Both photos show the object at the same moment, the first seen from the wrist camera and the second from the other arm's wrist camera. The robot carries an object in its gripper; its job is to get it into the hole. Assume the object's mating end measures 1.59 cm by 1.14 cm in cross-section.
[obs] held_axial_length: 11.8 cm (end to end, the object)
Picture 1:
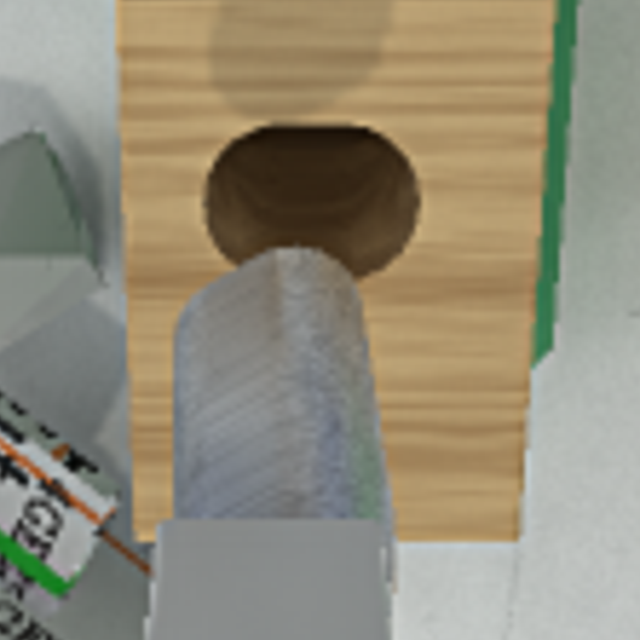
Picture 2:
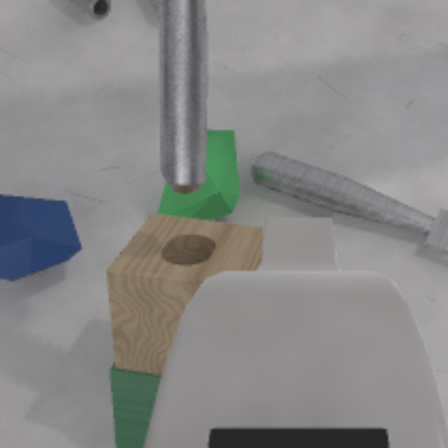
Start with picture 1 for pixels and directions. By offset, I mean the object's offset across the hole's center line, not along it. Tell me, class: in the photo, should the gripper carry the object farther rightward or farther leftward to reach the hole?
It should carry it farther rightward.

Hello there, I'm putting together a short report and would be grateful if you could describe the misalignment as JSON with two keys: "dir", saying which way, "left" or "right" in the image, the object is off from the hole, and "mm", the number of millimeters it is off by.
{"dir": "left", "mm": 4}

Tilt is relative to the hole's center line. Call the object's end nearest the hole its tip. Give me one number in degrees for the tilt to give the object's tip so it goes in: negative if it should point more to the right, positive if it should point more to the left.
-2°

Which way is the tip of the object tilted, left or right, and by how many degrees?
Left, 2 degrees

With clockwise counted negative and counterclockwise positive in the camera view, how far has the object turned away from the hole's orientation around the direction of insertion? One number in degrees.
+31°
